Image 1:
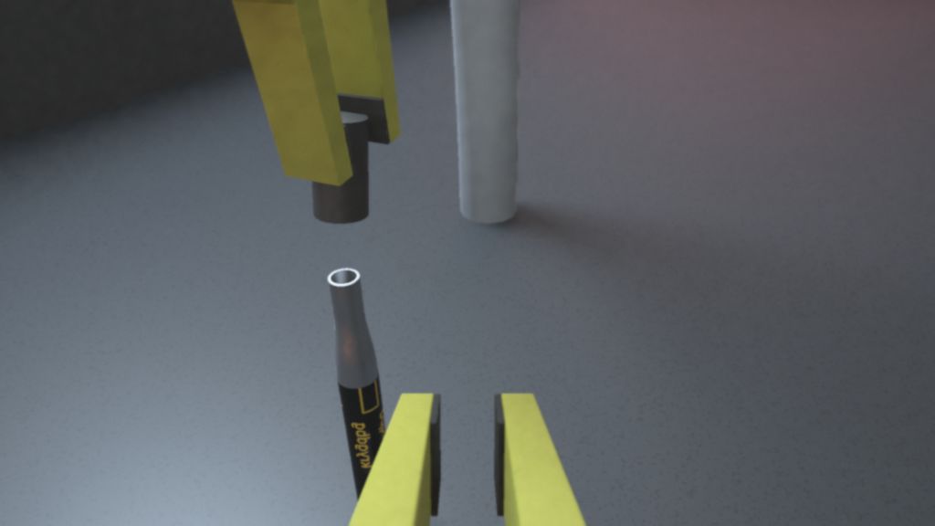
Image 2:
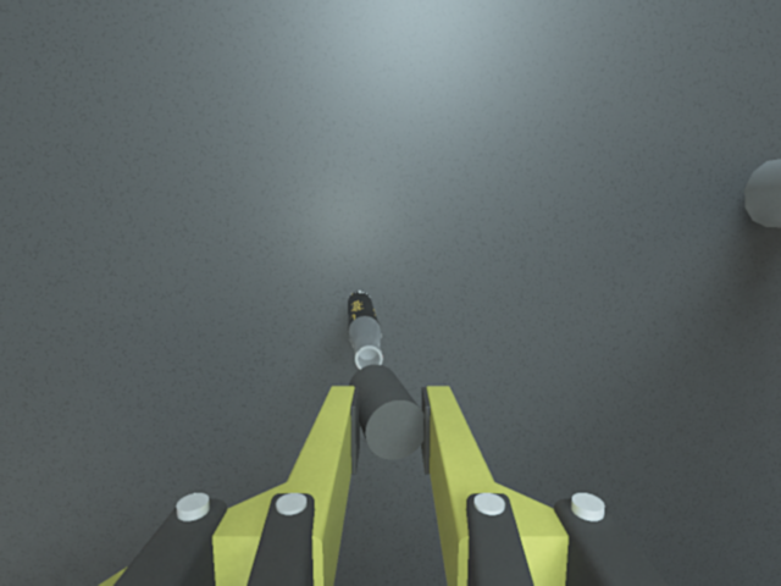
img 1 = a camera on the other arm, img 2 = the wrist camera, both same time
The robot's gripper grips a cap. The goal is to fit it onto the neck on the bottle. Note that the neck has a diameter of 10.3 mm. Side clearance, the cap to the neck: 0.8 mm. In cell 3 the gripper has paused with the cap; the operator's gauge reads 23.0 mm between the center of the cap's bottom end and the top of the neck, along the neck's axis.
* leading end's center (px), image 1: (341, 214)
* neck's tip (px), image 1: (343, 276)
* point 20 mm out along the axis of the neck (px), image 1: (335, 221)
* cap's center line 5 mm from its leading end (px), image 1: (341, 198)
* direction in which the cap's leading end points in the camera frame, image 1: [-0.05, 0.91, 0.41]
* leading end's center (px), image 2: (373, 388)
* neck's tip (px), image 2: (369, 359)
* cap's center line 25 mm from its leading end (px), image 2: (392, 423)
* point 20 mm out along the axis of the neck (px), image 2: (372, 378)
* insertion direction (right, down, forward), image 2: [-0.10, -0.16, 0.98]
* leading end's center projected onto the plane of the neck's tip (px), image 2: (369, 365)
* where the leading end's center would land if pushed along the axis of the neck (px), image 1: (350, 278)

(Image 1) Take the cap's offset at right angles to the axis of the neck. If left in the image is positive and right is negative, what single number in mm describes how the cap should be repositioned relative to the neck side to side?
+2.0 mm

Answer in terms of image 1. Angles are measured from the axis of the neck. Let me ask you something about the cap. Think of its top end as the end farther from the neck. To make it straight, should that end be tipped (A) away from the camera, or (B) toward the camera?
B

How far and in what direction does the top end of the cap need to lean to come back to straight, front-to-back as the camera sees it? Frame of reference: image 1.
6° toward the camera

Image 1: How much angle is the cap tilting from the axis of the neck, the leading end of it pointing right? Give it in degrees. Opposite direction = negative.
-6

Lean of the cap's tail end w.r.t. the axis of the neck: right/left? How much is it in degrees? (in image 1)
right, 6°

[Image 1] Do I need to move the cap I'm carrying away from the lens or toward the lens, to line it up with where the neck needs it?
I need to move it away from the lens.

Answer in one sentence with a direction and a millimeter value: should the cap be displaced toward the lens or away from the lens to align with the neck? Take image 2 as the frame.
It should be displaced 2.4 mm toward the lens.

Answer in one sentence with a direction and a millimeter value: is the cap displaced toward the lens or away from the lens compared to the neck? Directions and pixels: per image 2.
It is displaced 2.4 mm away from the lens.
